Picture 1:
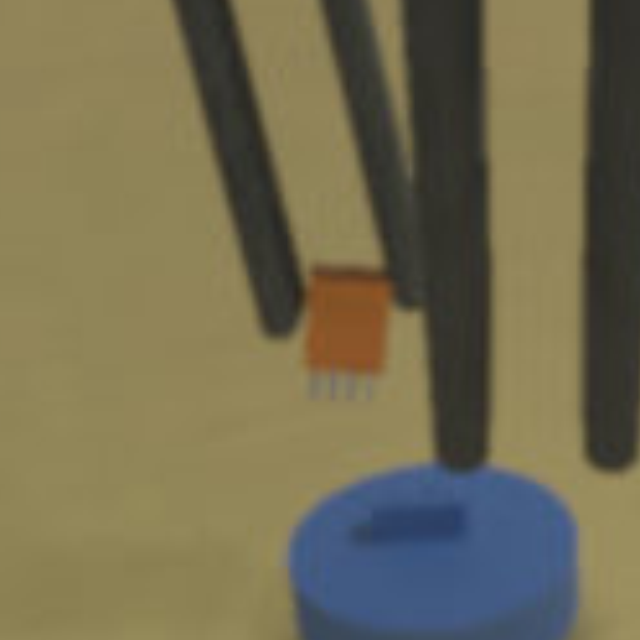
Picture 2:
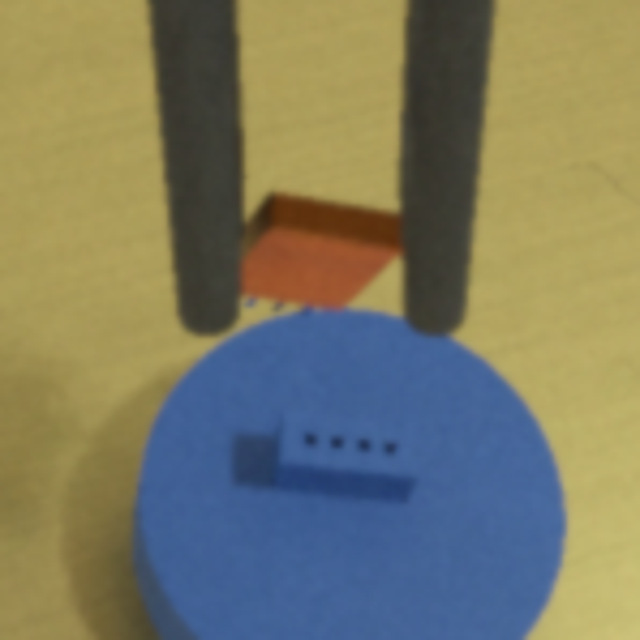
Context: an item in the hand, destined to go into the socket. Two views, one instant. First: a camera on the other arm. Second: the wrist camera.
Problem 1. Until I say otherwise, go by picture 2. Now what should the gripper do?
Tilt the item's back end 11° left and 7° farther from the camera, pivoting on its tip. Twist it 2° clockwise, as seen from its back end. Move the item 11.7 mm right and 4.6 mm closer to the camera. Then push it straight in.
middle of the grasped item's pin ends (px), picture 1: (341, 400)
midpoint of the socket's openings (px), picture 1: (418, 494)
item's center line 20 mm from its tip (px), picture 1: (350, 285)
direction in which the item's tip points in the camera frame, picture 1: [-0.13, 0.80, 0.59]
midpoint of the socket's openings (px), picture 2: (350, 443)
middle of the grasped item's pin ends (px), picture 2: (261, 304)
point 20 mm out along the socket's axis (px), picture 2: (389, 346)
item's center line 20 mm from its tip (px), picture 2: (329, 229)
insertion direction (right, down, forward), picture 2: [-0.15, 0.53, 0.84]
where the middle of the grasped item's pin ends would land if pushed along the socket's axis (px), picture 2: (246, 363)
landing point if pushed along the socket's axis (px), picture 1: (349, 471)
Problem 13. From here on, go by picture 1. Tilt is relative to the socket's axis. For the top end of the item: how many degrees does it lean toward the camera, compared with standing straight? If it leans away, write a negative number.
+10°
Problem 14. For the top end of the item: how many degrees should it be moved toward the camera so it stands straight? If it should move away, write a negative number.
-10°
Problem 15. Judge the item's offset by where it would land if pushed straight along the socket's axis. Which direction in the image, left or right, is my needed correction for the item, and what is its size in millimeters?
Right, 9.6 mm
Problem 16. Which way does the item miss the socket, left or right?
left
